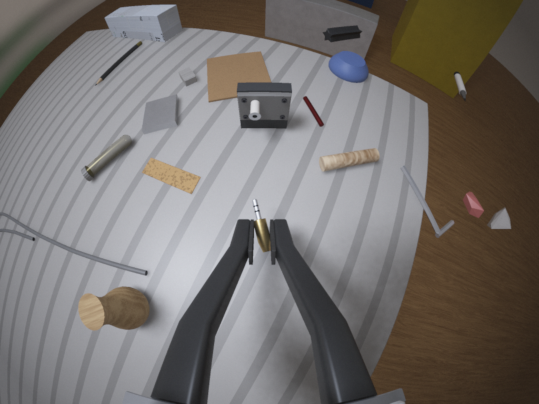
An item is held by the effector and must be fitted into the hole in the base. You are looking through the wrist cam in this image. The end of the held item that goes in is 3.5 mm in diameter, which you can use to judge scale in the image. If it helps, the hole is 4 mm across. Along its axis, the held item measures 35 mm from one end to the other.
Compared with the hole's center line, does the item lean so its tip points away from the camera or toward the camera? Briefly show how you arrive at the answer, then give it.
If it were straight, the item would be seen about 70° from end-on
It's seen about 80° from end-on
Its tail end leans 80 - 70 = 10° away from the camera, so its tip points toward the camera
Final answer: Toward

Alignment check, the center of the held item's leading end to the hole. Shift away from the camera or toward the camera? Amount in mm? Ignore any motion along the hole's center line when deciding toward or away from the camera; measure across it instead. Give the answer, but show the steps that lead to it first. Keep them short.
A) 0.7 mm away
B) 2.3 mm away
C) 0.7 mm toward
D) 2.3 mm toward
Tip at [254, 199], hole at [254, 116]
Gap along the axis ≈ 69.7 mm
Pushed straight in, it lands at [255, 118]
Its miss has a component of 1.9 px away from the camera
Scale that way ≈ 0.81 px/mm
Offset = 1.9 / 0.81 = 2.3 mm
Final answer: D

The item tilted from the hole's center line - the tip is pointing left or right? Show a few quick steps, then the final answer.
Tip at [254, 199]
30 mm back along its center line: [265, 243]
If it were straight, that would be at [253, 244]
The difference has a component of 11.6 px right
At about 1.57 px/mm, that's 11.6 / 1.57 = 7.4 mm
Its tail end leans asin(7.4 / 30) = 14° that way, so its tip points left
Final answer: Left
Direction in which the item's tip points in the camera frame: [-0.24, -0.96, 0.16]
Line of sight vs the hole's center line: 48°
